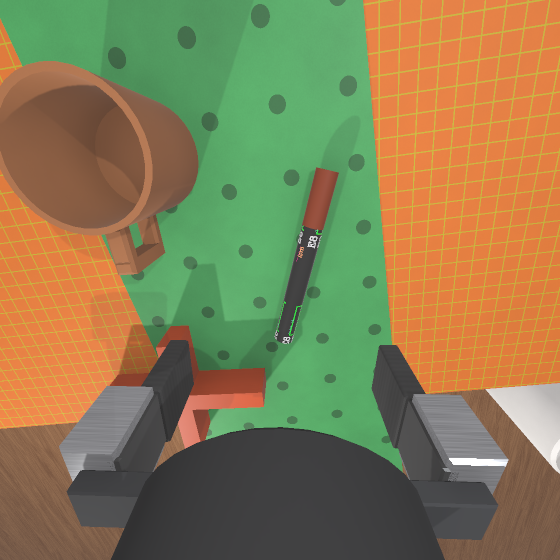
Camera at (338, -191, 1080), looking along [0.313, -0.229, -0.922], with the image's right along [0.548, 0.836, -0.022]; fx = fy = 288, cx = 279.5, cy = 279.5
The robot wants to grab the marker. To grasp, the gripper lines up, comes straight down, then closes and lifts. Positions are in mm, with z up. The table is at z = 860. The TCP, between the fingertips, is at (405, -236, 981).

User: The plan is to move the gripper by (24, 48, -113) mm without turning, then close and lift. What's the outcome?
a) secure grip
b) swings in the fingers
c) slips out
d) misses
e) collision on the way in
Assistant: e

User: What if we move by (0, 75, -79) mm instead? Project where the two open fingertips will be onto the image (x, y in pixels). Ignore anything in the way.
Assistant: (323, 227) and (449, 229)

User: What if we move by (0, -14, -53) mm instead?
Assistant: (200, 315) and (329, 318)
